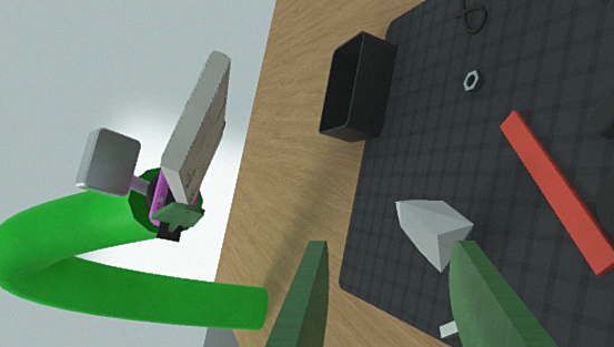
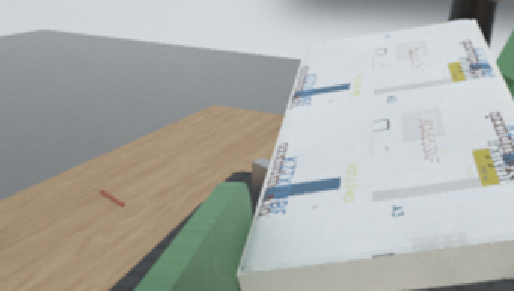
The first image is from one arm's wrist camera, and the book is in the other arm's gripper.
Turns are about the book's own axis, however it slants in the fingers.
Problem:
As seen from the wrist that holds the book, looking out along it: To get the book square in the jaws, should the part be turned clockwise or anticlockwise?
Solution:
Clockwise
